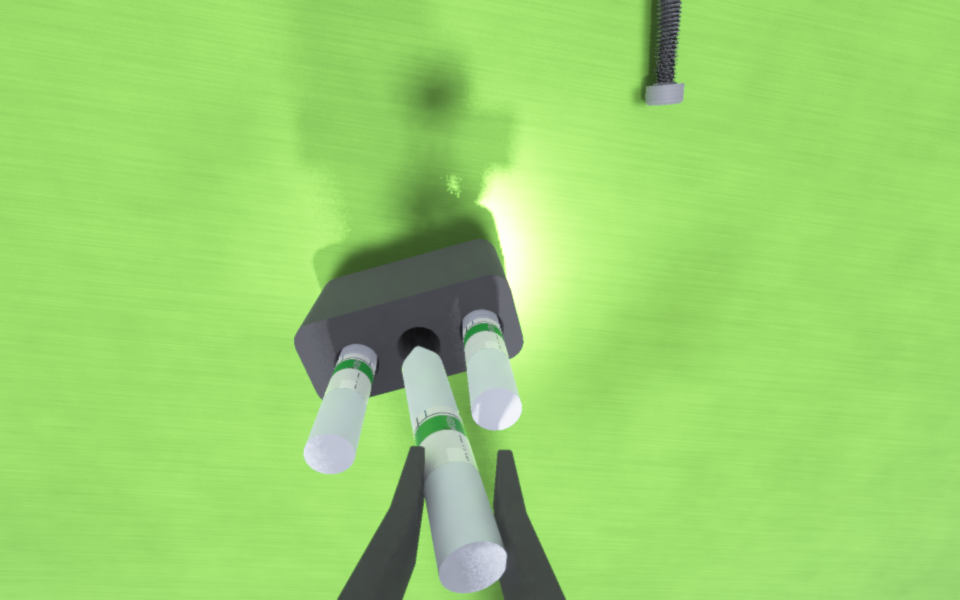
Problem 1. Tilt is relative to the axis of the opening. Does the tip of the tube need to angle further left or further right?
Further right

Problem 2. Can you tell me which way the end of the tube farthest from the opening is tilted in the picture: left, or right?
Right
